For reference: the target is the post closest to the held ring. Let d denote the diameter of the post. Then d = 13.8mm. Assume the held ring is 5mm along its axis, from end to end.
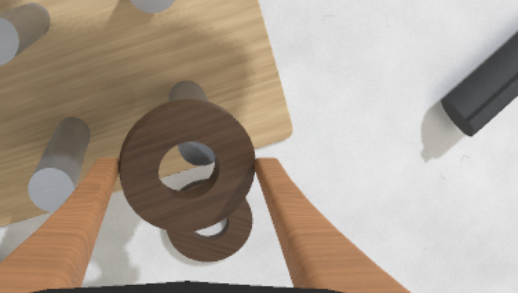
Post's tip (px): [201, 143]
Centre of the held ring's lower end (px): [185, 163]
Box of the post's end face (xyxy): [177, 120, 225, 165]
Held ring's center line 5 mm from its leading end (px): [189, 170]
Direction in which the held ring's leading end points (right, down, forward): [-0.19, -0.34, 0.92]
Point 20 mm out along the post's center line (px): [209, 165]
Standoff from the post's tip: 16 mm
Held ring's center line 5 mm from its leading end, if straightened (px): [186, 169]
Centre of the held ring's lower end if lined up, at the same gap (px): [207, 160]
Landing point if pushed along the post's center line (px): [181, 146]

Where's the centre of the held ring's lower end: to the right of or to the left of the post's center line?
Left

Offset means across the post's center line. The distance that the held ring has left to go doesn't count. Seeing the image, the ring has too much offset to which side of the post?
The left

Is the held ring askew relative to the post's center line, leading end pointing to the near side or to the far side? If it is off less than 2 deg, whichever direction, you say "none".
Near side
